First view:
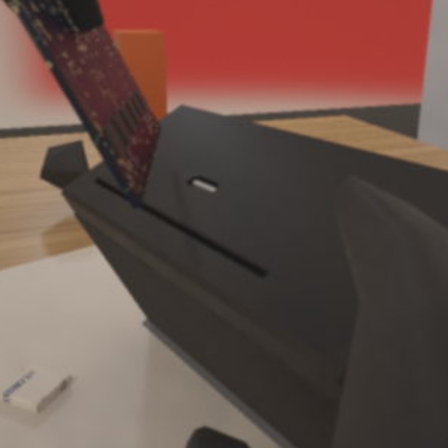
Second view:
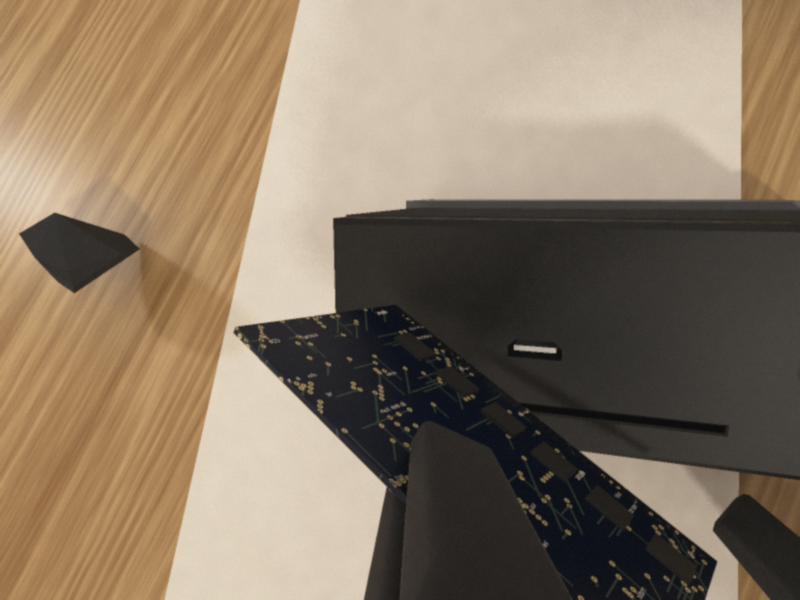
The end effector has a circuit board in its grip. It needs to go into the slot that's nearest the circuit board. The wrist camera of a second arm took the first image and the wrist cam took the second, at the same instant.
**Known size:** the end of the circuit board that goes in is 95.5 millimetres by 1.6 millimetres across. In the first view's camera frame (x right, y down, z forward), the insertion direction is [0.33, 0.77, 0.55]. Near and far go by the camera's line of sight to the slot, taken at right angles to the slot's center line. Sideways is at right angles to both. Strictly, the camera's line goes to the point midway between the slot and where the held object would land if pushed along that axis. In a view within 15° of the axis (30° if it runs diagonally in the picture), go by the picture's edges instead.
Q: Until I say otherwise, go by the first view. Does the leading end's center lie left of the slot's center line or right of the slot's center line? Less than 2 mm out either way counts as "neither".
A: right

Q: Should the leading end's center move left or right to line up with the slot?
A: left

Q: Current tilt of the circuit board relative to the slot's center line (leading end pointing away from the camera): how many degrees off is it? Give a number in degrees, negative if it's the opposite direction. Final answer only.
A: -17

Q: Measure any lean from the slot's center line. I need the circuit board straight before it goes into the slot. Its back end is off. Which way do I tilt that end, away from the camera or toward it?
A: Toward the camera.

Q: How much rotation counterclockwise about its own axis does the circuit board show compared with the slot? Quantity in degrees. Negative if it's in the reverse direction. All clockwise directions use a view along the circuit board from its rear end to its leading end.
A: -29
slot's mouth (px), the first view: (162, 216)
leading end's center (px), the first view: (152, 157)
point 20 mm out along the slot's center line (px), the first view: (133, 165)
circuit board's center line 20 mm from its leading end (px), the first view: (116, 94)
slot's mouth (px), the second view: (532, 408)
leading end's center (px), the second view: (531, 416)
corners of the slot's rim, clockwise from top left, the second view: (378, 388), (716, 426), (716, 433), (378, 394)
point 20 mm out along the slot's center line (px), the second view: (522, 436)
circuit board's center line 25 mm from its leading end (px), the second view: (484, 444)
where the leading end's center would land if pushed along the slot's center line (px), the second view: (540, 391)
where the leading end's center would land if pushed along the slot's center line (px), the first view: (179, 207)
